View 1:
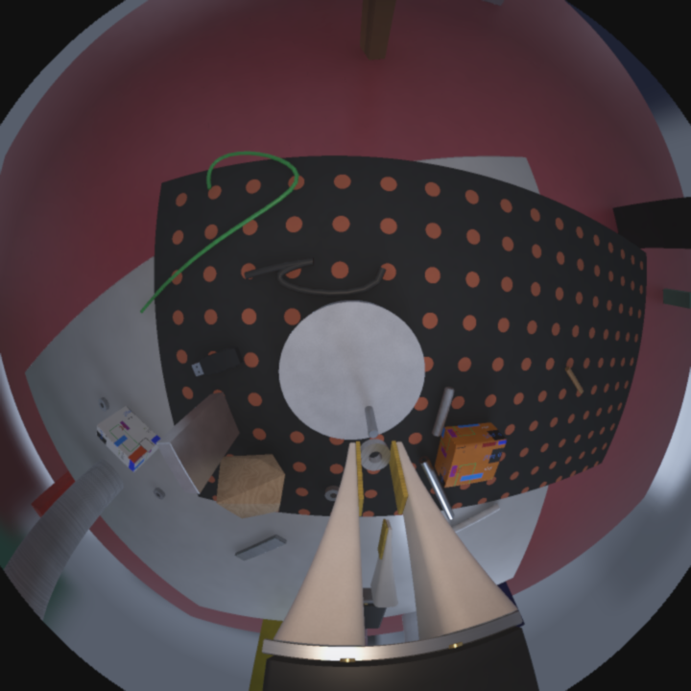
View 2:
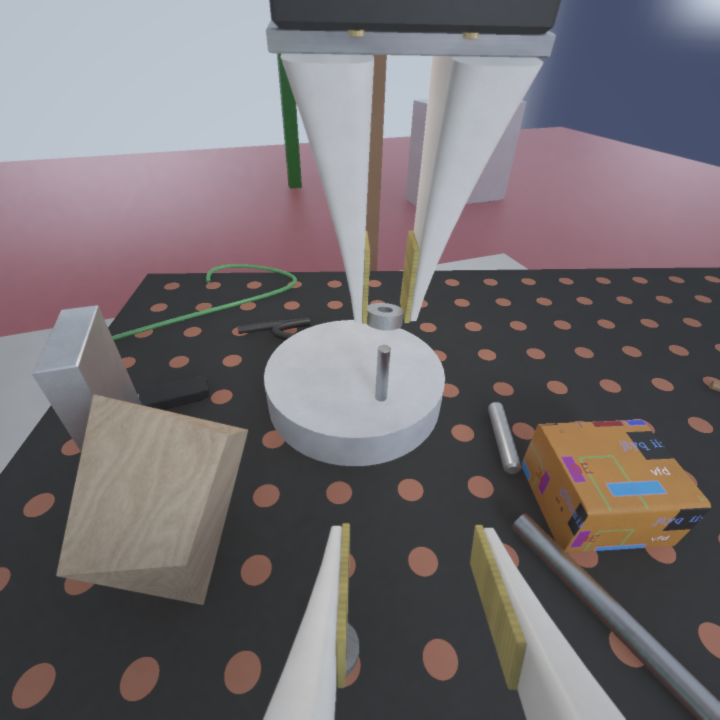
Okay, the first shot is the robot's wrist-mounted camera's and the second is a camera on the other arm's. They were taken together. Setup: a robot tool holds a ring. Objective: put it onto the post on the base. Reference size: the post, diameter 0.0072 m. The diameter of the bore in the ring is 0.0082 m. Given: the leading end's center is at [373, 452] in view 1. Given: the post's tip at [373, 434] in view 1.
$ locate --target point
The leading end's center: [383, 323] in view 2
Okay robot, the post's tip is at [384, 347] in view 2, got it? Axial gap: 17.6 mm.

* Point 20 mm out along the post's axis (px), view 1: [376, 451]
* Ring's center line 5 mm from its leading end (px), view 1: [374, 455]
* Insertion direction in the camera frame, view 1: [0.00, -0.23, 0.97]
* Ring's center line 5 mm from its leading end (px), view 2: [384, 314]
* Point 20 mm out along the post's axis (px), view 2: [386, 316]
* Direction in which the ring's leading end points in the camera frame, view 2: [-0.08, 0.88, 0.46]
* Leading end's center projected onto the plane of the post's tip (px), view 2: [381, 350]
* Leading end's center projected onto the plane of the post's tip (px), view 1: [370, 437]
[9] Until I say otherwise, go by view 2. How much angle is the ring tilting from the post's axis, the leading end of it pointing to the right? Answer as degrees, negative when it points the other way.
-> -3
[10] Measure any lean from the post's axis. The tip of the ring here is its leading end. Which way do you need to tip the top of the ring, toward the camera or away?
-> toward
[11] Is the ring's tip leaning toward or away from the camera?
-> It's leaning toward the camera.
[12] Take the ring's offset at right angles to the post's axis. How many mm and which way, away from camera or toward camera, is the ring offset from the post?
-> 2 mm toward the camera.
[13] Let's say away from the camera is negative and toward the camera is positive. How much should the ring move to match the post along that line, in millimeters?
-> -2 mm
